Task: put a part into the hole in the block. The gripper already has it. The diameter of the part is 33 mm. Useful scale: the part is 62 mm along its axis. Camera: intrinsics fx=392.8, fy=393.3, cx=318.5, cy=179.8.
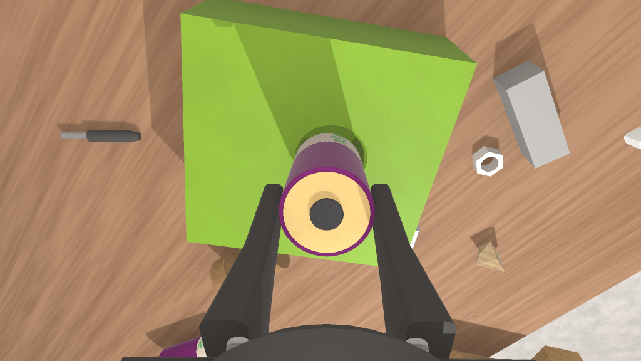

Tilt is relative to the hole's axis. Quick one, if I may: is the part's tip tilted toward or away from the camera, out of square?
Away
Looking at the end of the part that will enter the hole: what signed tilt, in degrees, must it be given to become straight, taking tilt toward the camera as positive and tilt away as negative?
14.5°
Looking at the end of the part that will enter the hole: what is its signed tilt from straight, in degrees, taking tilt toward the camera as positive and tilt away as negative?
-14.5°
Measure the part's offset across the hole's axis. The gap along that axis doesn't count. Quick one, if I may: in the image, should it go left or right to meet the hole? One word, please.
right
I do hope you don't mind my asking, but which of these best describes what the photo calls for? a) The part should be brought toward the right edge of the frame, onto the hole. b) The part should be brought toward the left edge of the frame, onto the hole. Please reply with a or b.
a
